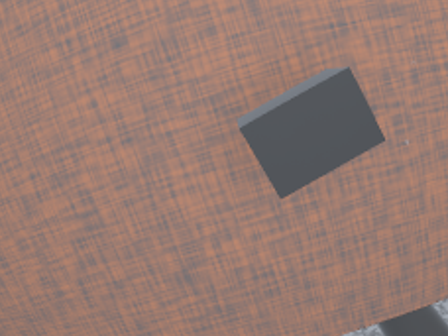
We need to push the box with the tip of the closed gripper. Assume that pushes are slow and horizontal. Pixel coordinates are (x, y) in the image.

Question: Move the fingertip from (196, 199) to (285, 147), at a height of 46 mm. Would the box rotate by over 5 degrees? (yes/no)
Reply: no
